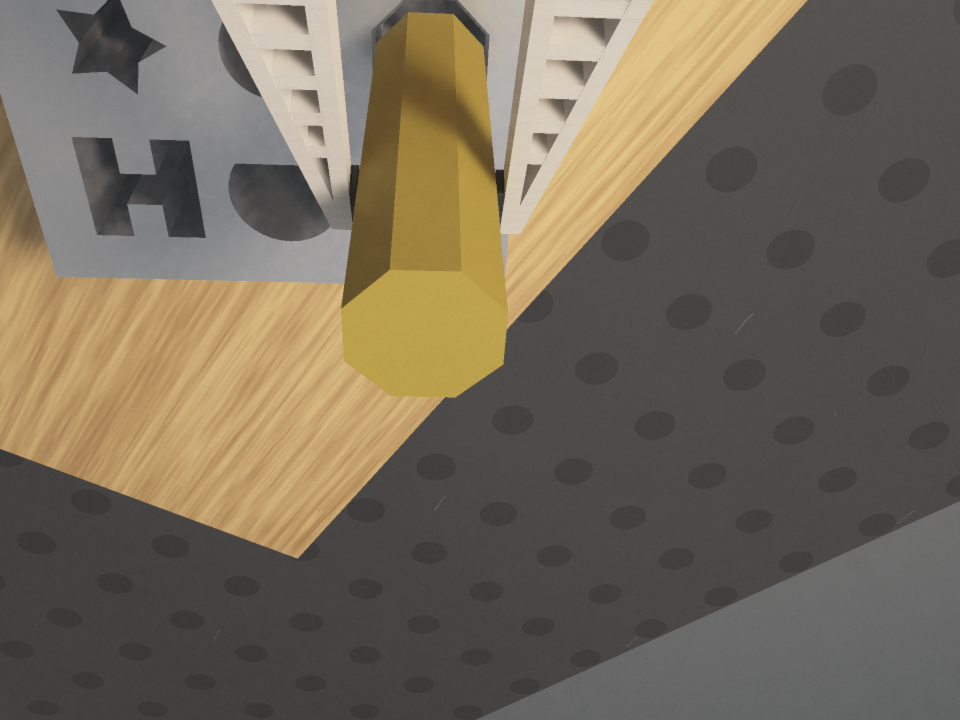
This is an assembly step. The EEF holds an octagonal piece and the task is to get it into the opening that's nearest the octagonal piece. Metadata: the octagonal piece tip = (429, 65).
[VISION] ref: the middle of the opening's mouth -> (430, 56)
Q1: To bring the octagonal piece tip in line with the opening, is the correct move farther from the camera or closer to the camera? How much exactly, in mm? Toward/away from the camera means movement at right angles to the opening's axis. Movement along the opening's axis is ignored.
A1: 0 mm
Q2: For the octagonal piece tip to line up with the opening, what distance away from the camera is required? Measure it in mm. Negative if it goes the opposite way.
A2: 0
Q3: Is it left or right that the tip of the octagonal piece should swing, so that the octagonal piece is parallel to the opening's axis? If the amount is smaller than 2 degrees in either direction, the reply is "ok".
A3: ok
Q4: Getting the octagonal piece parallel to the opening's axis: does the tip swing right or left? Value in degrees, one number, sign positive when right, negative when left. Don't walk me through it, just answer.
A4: 0
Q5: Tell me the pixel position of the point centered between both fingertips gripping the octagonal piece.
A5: (426, 218)
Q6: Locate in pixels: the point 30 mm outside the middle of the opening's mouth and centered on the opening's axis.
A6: (429, 102)
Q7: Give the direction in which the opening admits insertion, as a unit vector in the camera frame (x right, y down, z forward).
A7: [-0.03, -0.65, 0.76]
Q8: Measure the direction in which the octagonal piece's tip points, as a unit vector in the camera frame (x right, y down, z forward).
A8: [-0.03, -0.65, 0.75]
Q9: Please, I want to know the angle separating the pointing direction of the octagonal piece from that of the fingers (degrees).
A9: 67 degrees
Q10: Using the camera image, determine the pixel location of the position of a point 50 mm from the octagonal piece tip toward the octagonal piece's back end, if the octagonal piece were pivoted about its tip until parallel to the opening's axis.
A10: (428, 151)
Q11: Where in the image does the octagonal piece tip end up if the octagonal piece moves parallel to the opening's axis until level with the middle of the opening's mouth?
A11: (430, 57)
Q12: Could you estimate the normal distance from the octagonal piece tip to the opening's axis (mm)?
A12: 0 mm
